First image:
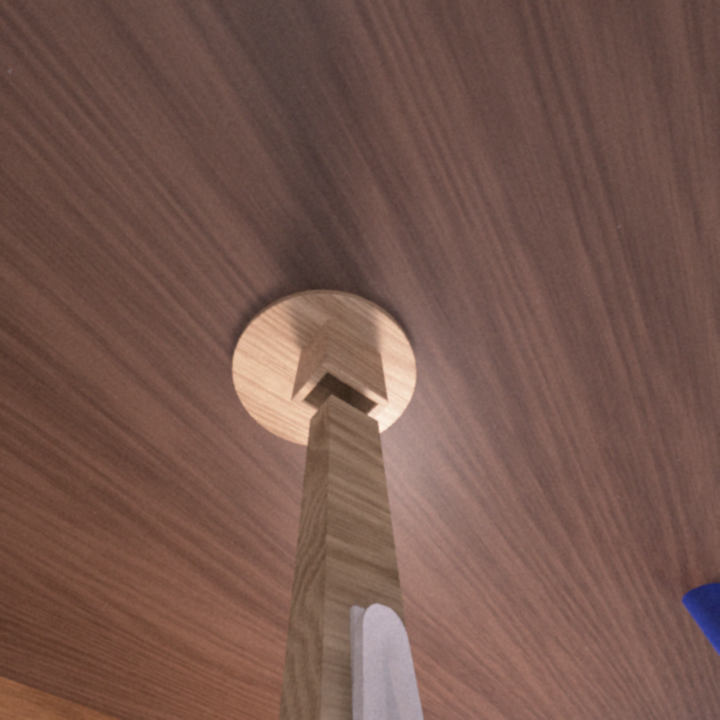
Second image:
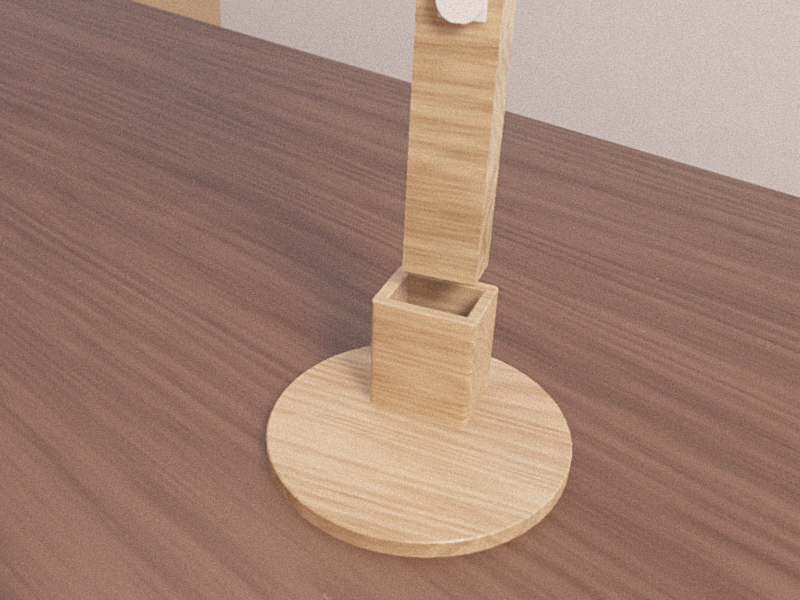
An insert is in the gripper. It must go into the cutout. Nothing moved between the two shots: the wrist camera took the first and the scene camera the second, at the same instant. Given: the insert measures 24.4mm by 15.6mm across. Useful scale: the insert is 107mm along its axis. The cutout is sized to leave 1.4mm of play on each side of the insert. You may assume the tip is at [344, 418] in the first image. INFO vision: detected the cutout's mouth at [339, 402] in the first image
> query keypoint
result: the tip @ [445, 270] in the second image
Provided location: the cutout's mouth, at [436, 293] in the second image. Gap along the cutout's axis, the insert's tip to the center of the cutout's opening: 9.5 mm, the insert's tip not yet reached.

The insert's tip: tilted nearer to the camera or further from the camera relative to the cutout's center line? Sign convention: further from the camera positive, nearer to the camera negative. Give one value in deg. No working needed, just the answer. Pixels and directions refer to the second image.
-1.4
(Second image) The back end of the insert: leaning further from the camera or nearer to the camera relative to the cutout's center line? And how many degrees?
1.4° further
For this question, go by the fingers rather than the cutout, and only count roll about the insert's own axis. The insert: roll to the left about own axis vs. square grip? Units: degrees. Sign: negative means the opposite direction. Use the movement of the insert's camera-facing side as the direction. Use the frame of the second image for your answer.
0.0
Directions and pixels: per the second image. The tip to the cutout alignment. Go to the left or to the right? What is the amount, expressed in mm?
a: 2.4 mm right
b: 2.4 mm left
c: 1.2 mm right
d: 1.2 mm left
b
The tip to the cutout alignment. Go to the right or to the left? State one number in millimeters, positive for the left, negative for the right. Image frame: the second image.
+2.4
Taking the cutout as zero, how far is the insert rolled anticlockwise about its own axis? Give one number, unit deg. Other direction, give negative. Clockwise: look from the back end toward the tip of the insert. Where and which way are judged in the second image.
+1.6
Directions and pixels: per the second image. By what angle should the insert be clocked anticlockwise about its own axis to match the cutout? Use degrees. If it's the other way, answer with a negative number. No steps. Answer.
-1.6
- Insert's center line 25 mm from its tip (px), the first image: [345, 461]
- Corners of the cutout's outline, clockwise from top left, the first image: [327, 373], [376, 404], [351, 429], [302, 400]
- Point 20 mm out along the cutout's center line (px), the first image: [339, 432]
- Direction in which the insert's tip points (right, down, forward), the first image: [-0.05, -0.50, 0.86]
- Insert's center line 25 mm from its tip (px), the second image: [450, 199]
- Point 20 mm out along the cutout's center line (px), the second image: [439, 239]
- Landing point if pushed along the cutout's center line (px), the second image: [443, 294]
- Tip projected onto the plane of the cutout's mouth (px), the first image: [344, 405]
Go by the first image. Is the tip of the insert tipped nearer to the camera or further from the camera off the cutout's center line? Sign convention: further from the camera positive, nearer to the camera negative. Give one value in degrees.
+1.2
